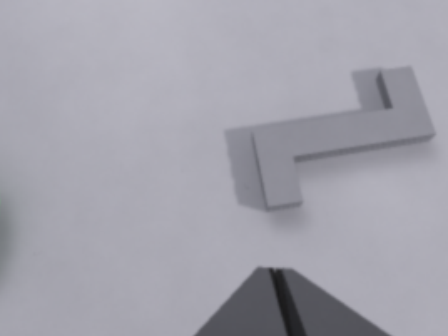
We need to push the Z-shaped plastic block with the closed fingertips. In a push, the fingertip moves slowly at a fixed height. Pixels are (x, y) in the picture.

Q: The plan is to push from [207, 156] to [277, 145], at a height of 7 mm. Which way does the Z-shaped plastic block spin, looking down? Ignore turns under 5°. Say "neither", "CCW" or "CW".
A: neither

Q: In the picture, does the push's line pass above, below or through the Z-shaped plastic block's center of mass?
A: Through it

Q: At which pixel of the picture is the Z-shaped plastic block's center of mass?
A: [342, 135]

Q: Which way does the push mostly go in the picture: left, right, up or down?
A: right
